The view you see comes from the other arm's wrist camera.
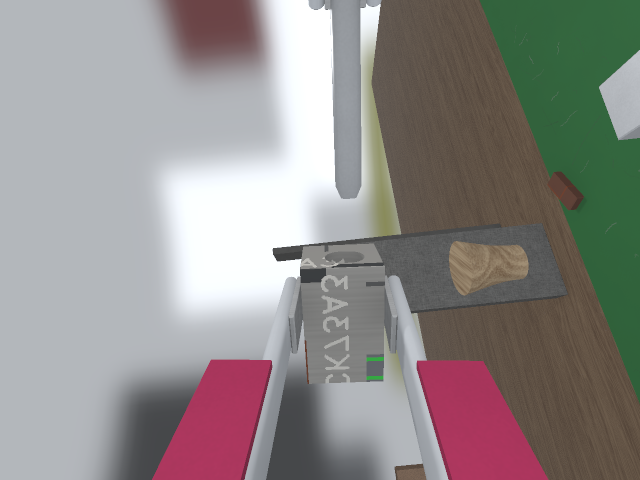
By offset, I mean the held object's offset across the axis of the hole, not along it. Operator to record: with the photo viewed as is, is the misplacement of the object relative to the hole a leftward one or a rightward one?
Rightward
